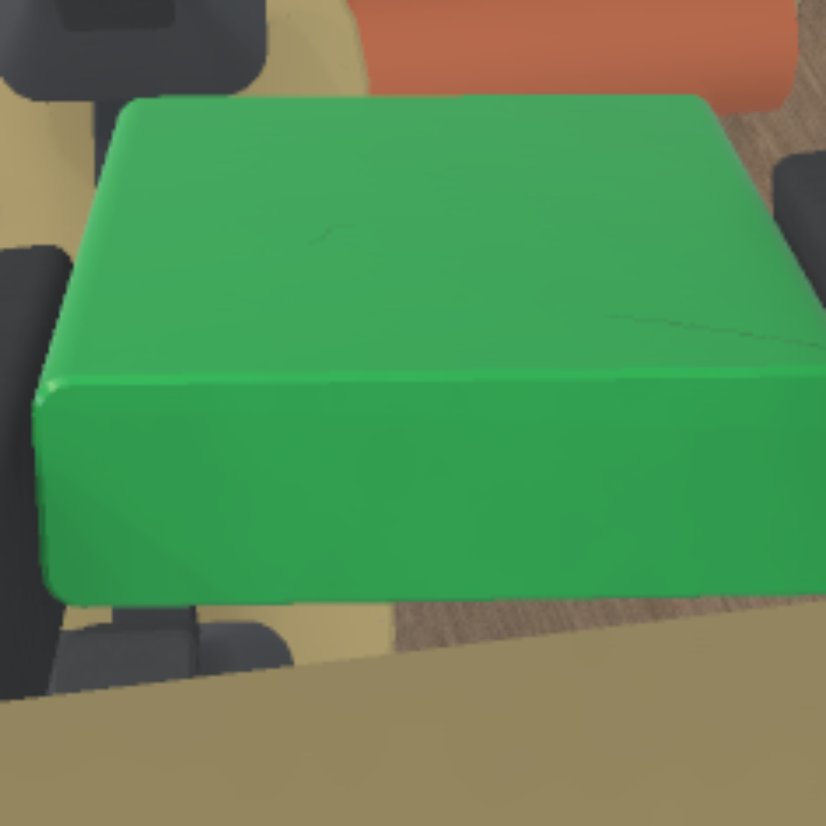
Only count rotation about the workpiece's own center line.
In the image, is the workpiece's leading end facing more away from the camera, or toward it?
away
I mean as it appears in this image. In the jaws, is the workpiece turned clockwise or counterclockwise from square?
clockwise
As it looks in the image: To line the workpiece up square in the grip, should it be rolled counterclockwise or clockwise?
counterclockwise
